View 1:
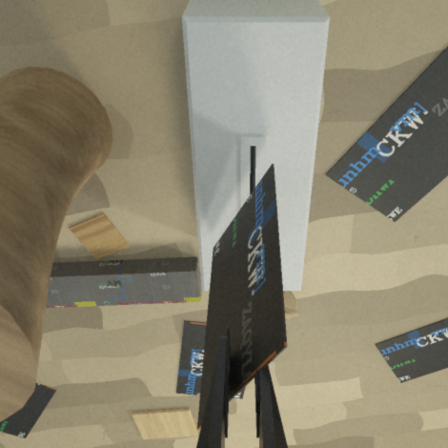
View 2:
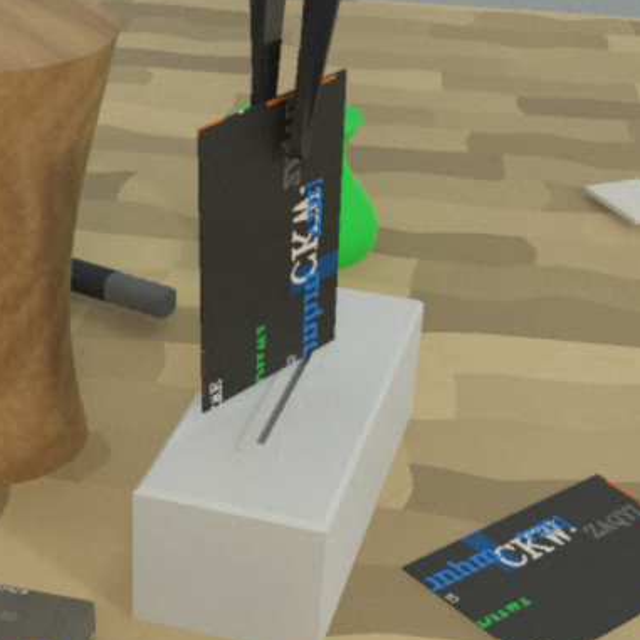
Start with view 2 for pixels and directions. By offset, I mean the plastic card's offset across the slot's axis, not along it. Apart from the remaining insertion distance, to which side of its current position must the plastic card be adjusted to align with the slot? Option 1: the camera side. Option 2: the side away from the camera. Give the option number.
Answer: 1

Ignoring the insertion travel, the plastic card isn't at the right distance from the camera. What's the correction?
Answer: Bring it closer to the camera.

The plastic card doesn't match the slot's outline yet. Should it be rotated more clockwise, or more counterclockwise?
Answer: It should be rotated more counterclockwise.

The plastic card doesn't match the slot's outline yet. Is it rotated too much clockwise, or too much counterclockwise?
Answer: It's rotated too much clockwise.

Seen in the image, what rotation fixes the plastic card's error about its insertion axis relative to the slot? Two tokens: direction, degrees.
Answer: anticlockwise 29

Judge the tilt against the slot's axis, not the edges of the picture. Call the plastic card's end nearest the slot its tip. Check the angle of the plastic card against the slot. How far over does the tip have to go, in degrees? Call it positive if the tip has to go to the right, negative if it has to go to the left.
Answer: -2°

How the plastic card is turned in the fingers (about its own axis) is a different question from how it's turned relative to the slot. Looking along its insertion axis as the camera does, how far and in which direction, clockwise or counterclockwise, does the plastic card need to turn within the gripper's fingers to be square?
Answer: It needs to turn 29° counterclockwise in the fingers.

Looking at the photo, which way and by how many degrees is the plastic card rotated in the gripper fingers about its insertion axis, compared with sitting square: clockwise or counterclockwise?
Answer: clockwise, 29°

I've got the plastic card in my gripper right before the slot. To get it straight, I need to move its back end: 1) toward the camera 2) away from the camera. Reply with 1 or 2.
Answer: 2

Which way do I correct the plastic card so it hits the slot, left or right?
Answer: right

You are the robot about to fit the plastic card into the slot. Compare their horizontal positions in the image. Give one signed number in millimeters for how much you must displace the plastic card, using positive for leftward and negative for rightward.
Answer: -4.8 mm
